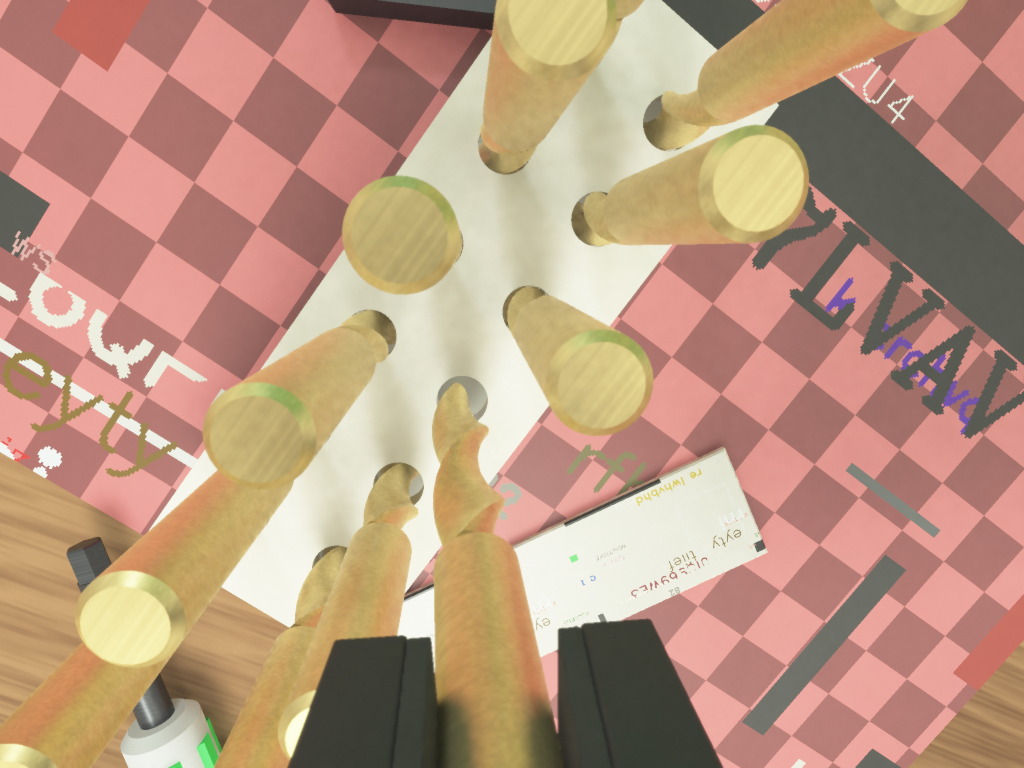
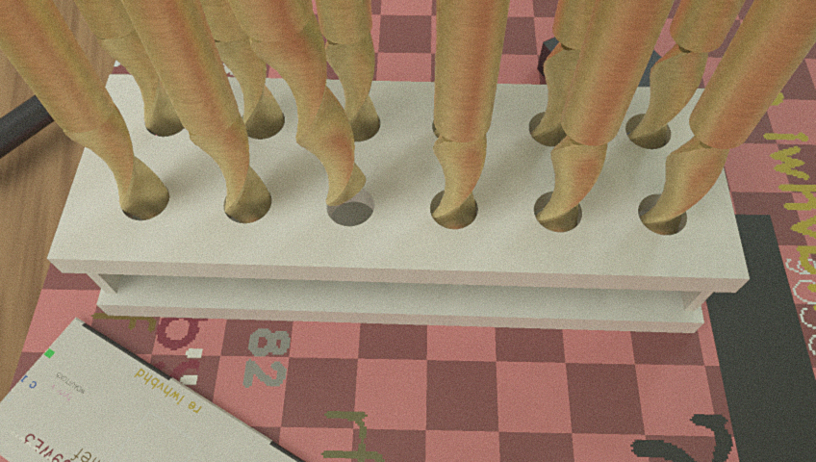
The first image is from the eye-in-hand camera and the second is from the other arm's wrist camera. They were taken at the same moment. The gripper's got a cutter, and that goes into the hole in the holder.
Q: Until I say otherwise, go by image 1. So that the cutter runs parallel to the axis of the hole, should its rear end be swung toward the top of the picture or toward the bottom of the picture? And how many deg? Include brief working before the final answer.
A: Leading end at (457,407)
50 mm back along its center line: (470,517)
If it were straight, that would be at (454,481)
The difference has a component of 38.1 px toward the bottom of the picture
At about 5.9 px/mm, that's 38.1 / 5.9 = 6.5 mm
Its rear end leans asin(6.5 / 50) = 7° that way, so its leading end points toward the top of the picture
Final answer: up, 7°

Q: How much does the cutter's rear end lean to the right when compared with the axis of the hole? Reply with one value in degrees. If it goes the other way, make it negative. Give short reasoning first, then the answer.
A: Leading end at (457,407)
50 mm back along its center line: (470,517)
If it were straight, that would be at (454,481)
The difference has a component of 15.8 px to the right
At about 6.26 px/mm, that's 15.8 / 6.26 = 2.5 mm
Its rear end leans asin(2.5 / 50) = 3° that way, so its leading end points to the left
Final answer: 3

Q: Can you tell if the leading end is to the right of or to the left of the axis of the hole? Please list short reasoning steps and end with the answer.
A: Leading end at (457,407), hole at (462,401)
Gap along the axis ≈ 6.0 mm
Pushed straight in, it lands at (458,401)
Its miss has a component of 4.2 px to the left
Scale that way ≈ 4.15 px/mm
Offset = 4.2 / 4.15 = 1.0 mm
Final answer: left
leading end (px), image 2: (346,190)
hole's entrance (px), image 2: (350,205)
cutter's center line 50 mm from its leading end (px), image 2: (297,66)
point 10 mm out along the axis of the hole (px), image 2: (346,184)
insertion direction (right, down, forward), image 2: [0.00, 0.48, 0.88]
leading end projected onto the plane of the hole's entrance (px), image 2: (348,203)
